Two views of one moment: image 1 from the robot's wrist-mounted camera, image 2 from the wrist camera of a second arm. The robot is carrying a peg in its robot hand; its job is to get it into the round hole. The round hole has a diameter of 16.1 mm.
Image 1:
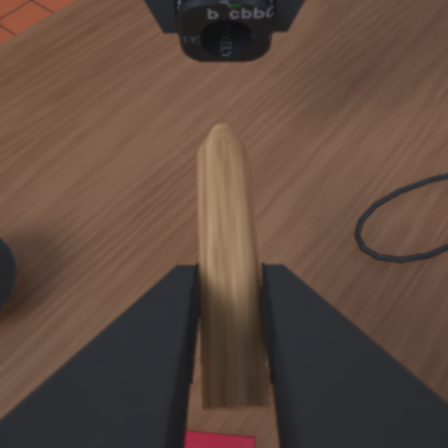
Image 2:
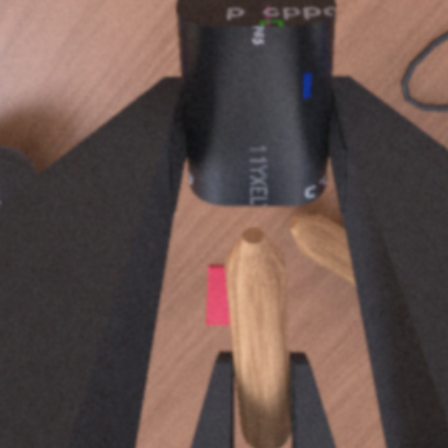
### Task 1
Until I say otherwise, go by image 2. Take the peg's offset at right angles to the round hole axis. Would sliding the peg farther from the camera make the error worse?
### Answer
Yes
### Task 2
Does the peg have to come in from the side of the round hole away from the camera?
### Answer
Yes
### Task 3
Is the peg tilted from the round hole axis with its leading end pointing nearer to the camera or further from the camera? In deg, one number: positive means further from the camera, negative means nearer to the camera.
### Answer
1
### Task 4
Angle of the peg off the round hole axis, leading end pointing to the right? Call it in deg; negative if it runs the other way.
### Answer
-2
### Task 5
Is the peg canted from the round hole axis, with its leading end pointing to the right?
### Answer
no
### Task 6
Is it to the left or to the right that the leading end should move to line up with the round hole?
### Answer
right
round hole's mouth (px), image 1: (226, 38)
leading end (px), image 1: (221, 128)
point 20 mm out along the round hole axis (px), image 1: (227, 95)
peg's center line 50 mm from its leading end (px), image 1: (230, 308)
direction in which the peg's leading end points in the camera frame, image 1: [-0.04, -0.89, 0.46]
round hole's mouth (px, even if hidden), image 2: (258, 157)
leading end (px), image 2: (253, 235)
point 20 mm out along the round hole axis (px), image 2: (259, 227)
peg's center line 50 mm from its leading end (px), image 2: (262, 373)
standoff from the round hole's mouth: 28 mm
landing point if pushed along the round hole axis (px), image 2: (251, 141)
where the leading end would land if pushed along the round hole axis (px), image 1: (221, 50)
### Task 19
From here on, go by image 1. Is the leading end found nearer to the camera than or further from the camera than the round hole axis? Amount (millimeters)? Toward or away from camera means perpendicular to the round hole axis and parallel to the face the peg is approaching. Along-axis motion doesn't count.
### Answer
further, 5 mm
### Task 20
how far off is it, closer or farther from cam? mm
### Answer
farther, 5 mm
